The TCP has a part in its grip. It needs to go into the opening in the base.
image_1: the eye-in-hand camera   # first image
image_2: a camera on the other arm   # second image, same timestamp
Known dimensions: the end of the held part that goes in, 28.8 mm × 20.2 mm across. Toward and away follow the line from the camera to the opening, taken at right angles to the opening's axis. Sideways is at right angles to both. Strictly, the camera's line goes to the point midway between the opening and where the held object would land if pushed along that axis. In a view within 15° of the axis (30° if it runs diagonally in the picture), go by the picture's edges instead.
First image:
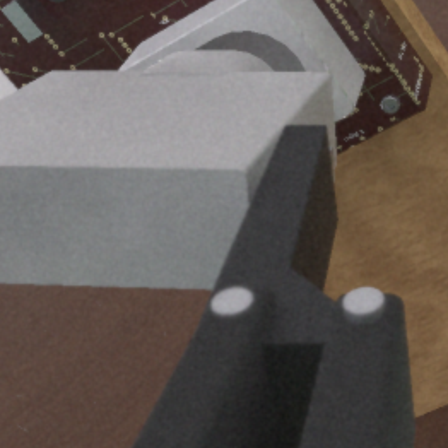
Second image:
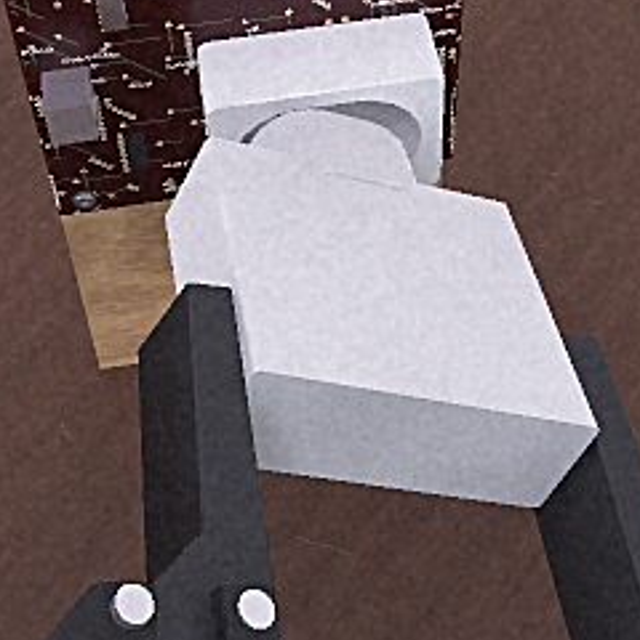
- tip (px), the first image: (217,96)
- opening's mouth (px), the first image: (233,94)
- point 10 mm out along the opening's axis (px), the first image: (219,119)
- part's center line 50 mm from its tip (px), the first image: (99,199)
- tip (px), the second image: (324,157)
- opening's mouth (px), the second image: (328,149)
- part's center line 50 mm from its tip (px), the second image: (390,388)
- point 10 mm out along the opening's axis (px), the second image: (338,196)
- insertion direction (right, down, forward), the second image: [-0.15, -0.72, 0.68]
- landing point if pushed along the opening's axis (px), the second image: (321,142)
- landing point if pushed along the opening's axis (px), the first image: (222,89)
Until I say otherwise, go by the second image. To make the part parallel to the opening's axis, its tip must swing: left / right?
right
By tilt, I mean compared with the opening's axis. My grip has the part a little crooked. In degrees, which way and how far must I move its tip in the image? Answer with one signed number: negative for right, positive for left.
-2.9°
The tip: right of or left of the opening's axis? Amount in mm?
left, 1 mm
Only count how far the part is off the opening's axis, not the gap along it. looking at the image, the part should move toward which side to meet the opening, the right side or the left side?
the right side
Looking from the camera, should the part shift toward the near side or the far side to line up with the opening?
Far side
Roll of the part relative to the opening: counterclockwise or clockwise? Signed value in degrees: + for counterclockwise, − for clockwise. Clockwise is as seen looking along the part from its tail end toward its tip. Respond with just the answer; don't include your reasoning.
-28.7
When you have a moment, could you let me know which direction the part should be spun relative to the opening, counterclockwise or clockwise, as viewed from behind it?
Counterclockwise
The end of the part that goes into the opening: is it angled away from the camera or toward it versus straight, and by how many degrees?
Away from the camera, 10.3°
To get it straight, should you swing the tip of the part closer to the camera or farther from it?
closer
